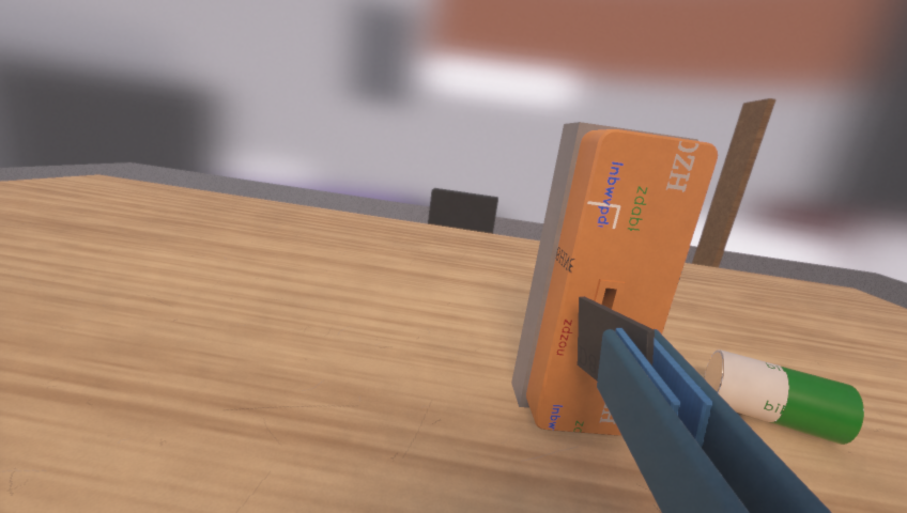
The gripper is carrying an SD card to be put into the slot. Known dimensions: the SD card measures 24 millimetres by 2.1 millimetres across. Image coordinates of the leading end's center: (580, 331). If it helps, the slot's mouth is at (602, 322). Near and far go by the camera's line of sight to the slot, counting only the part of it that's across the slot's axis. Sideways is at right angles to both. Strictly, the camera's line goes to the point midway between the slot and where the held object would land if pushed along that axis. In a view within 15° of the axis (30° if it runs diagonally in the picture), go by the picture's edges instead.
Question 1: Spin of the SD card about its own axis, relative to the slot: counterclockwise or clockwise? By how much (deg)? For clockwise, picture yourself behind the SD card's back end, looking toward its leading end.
9° counterclockwise

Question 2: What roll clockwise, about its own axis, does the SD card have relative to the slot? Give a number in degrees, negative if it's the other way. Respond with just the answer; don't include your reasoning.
-9

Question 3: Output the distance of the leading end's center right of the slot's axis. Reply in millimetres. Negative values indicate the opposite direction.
-7.4

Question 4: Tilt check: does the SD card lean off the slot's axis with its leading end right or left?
left

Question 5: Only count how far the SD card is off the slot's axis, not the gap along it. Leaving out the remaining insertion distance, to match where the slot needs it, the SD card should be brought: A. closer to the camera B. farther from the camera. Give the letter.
B

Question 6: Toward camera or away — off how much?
6.5 mm toward the camera.
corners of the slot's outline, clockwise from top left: (605, 287), (617, 289), (599, 356), (588, 354)
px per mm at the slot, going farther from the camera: 2.5
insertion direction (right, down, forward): [-0.04, -0.29, 0.96]

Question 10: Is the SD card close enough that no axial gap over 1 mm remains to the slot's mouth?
no
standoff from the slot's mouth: 5.7 mm
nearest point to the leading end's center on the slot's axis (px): (609, 330)
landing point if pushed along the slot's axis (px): (574, 323)
